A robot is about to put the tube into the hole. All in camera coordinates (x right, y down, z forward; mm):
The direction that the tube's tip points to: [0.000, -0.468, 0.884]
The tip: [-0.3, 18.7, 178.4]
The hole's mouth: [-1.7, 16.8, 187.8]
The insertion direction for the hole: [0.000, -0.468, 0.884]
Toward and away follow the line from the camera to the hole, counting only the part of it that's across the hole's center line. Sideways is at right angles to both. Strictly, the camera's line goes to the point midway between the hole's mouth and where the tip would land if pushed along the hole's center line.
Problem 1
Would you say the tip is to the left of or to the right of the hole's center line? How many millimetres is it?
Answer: right, 1.4 mm

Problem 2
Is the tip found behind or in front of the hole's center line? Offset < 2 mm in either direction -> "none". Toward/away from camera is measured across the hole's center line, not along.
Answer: in front

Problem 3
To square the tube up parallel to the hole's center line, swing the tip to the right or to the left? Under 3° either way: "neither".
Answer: neither
